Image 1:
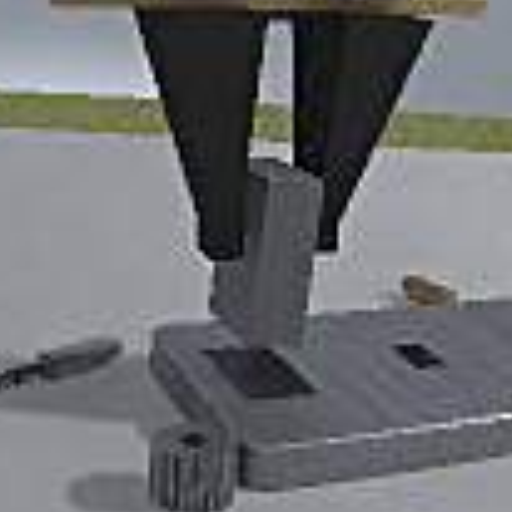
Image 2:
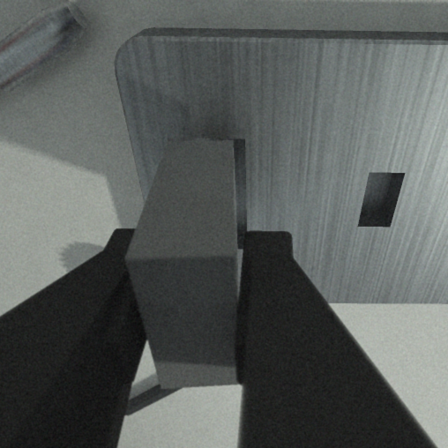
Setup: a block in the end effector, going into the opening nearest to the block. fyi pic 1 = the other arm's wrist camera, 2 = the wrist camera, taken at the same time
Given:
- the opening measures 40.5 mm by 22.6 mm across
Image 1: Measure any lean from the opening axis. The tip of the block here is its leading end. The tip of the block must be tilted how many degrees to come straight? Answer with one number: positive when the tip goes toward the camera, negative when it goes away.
-3.1°
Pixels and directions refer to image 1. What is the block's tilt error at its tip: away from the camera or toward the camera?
The tip is off by 3.1° toward the camera.
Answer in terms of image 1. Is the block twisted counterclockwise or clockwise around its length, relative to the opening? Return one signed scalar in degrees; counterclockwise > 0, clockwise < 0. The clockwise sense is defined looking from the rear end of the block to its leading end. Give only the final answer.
0.0
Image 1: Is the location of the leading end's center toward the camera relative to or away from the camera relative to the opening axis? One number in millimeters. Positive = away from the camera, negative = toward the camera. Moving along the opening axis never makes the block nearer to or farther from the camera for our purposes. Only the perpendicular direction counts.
+6
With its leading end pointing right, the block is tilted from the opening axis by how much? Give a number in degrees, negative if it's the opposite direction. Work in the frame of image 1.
-2.9
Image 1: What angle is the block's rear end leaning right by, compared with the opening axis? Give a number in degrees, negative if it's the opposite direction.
+2.9
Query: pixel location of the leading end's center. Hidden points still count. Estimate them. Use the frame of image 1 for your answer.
[253, 328]
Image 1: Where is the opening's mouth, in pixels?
[258, 371]
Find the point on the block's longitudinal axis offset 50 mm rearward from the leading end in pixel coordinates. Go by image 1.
[273, 168]
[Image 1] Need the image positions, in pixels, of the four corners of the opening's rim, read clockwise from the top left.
[201, 349], [268, 344], [320, 394], [247, 401]
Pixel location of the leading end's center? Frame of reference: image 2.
[206, 200]
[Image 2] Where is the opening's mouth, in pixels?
[211, 199]
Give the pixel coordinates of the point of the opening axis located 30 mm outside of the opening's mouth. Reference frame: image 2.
[199, 257]
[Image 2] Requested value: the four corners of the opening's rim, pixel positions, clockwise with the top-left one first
[167, 138], [245, 138], [247, 249], [184, 248]
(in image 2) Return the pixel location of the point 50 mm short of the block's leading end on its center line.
[192, 330]
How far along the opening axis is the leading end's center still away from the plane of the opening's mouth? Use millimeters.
12 mm
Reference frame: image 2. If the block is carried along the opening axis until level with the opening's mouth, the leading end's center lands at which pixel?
[210, 181]
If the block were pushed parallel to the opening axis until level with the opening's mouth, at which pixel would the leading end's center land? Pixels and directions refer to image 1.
[251, 363]
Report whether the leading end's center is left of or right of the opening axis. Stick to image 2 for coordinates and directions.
Left
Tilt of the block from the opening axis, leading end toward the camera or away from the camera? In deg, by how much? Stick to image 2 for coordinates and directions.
Away, 2.7°
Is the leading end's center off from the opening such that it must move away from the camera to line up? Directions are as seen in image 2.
Yes
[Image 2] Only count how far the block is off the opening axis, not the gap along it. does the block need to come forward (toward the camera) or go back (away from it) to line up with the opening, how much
back, 6 mm
